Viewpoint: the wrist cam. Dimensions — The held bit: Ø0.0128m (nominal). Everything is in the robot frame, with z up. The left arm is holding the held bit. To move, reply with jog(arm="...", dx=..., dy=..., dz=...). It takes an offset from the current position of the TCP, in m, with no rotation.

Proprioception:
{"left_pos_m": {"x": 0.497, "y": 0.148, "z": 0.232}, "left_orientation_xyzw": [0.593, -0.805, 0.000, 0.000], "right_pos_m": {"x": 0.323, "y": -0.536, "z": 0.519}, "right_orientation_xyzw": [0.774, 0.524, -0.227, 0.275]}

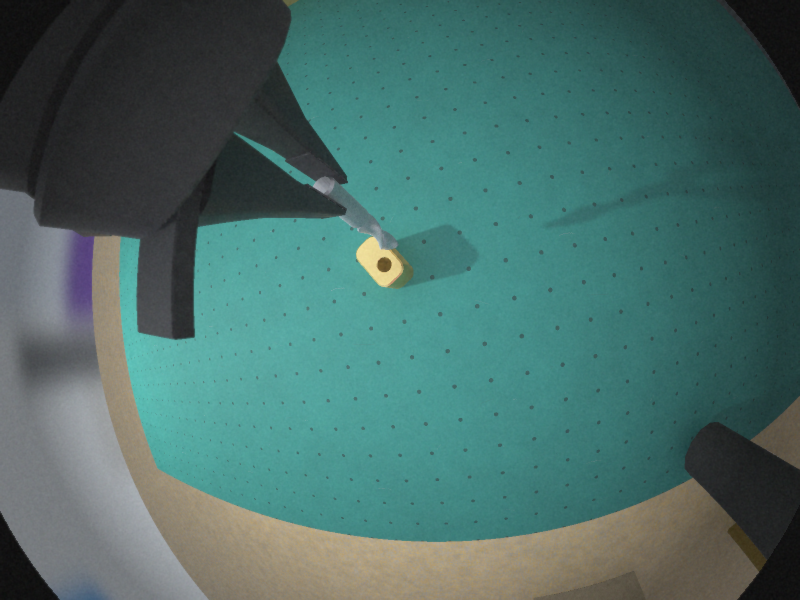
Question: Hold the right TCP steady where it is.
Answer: jog(arm="right", dx=0.000, dy=0.000, dz=0.000)
